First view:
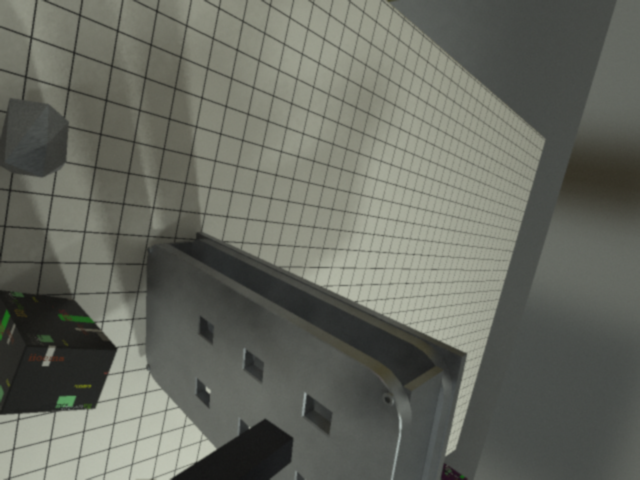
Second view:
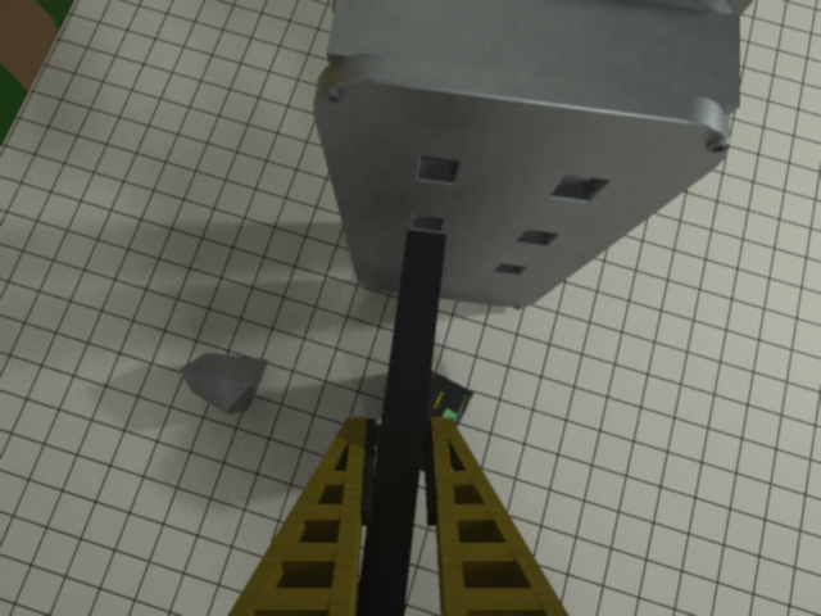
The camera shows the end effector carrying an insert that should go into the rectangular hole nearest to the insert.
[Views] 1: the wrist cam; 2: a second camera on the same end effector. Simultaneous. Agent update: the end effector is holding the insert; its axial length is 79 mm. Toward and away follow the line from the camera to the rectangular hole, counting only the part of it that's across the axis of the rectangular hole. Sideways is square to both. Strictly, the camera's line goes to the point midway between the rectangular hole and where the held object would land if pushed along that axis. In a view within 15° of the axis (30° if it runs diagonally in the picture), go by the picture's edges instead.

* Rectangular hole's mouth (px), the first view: [316, 414]
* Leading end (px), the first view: [279, 438]
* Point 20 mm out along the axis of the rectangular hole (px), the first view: [273, 438]
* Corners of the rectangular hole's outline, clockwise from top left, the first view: [305, 393], [331, 412], [328, 436], [302, 416]
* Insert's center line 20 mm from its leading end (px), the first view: [230, 473]
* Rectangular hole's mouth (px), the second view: [438, 171]
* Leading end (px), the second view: [425, 242]
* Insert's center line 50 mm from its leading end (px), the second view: [398, 462]
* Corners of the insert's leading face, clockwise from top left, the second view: [410, 229], [443, 233], [439, 253], [408, 249]
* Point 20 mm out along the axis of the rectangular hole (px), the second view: [428, 248]
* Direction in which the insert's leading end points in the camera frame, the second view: [0.13, -0.94, 0.30]
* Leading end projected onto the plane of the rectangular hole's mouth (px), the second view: [435, 167]
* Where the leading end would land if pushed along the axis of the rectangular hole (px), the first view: [320, 415]
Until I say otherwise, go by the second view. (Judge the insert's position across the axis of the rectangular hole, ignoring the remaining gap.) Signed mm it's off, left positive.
0.9 mm
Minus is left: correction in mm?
0.9 mm
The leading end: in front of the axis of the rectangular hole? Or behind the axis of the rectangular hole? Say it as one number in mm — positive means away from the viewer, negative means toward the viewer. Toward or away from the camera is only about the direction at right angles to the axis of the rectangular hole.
-2.0
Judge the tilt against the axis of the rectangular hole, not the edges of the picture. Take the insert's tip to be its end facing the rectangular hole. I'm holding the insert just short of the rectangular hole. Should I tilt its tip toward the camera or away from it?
Toward the camera.
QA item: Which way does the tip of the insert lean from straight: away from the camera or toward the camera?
The tip leans 6° away from the camera.
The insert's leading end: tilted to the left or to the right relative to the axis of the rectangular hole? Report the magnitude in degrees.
0°
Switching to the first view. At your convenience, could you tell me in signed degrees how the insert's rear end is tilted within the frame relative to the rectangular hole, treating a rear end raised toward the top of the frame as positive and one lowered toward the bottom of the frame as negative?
-5°
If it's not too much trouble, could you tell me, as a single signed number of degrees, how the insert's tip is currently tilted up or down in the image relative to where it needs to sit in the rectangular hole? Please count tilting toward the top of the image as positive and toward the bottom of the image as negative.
+5°
